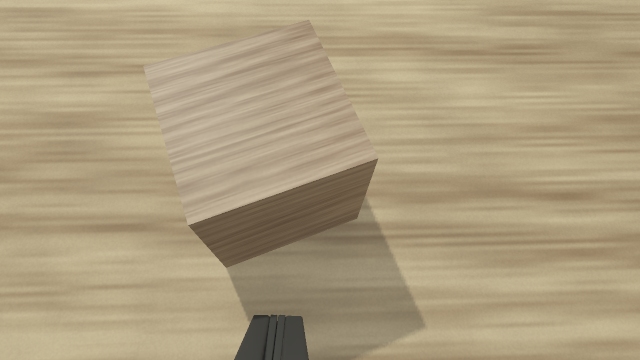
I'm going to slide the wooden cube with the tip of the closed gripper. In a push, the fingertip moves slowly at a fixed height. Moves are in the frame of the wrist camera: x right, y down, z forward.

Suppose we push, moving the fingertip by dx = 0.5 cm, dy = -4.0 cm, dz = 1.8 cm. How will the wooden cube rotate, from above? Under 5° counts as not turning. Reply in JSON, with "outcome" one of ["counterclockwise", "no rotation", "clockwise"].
{"outcome": "counterclockwise"}

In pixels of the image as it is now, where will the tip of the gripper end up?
(299, 195)

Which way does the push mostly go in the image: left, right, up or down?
up

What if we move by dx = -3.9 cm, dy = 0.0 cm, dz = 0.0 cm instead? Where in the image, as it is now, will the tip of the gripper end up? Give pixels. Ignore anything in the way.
(142, 336)

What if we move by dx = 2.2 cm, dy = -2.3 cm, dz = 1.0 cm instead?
(353, 252)

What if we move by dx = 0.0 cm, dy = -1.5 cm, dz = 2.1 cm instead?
(284, 268)
